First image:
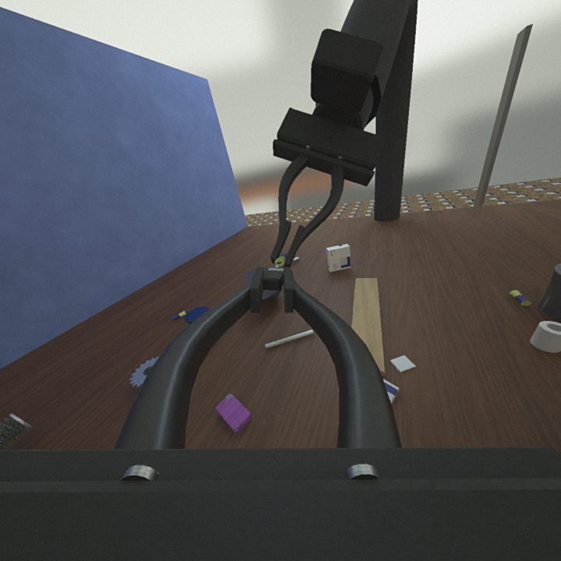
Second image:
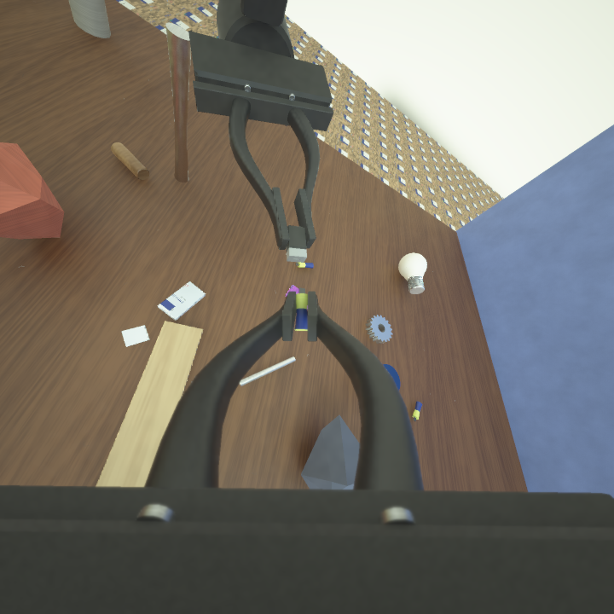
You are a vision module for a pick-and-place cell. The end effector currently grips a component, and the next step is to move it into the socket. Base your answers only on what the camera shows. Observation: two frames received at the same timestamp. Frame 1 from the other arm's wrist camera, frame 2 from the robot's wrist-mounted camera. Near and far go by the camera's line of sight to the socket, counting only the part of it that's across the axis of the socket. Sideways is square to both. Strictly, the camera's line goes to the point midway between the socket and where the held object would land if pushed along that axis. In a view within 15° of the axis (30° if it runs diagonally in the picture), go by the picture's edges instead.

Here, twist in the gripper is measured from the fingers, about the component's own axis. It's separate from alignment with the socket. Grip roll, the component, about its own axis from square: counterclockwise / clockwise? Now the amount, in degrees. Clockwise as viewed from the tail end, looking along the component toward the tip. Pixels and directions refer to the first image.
Can't tell exactly from this view: probably between 49° clockwise and 5° clockwise. A closer look or another angle would help.

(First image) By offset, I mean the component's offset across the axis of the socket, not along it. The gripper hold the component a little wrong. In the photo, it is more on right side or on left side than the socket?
Left side

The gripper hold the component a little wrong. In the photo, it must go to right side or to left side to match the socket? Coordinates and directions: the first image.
Right side

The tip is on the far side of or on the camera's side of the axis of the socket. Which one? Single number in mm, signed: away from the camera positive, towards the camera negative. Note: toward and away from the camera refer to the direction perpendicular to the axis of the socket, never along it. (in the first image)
-0.7

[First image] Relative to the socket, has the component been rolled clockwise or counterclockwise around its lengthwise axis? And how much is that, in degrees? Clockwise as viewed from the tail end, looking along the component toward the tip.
Unclear from this view: somewhere between 33° clockwise and 11° counterclockwise. I'd look again from closer, or from another side.
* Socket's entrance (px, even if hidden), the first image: [277, 273]
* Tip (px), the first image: [278, 263]
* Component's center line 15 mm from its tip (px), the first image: [282, 259]
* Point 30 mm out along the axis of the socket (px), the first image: [282, 263]
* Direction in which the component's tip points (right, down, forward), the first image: [-0.21, 0.35, -0.91]
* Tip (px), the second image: [302, 288]
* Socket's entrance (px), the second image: [296, 259]
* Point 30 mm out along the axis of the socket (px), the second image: [298, 300]
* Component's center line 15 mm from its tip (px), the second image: [301, 310]
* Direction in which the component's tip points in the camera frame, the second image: [0.01, -0.97, 0.25]
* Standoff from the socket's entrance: 21.7 mm
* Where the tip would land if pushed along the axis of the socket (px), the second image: [300, 258]
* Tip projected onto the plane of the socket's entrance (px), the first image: [274, 271]
